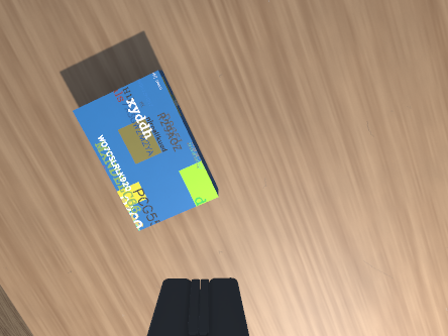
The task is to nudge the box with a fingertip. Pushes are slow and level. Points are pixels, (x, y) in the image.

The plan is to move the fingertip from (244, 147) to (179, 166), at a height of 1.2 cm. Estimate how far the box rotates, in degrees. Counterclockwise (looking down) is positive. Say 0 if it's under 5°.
-24

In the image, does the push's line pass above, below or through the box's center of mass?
Below it

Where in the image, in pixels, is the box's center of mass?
(150, 152)

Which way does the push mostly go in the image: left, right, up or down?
left
